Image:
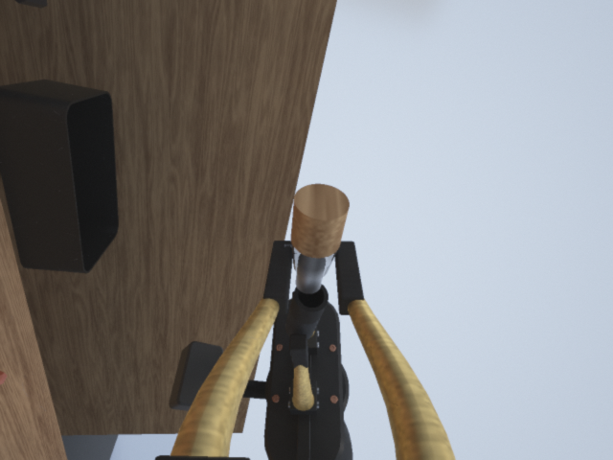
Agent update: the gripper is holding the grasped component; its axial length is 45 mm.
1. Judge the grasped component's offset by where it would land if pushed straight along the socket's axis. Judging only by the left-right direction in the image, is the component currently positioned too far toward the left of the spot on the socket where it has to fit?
Yes

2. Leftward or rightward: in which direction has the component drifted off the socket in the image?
Leftward

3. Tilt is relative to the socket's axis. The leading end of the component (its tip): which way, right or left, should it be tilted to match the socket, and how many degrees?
Left, 5°

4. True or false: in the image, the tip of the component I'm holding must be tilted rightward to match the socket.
False

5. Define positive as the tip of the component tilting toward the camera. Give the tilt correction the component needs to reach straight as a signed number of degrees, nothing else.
-6

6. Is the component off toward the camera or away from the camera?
away from the camera
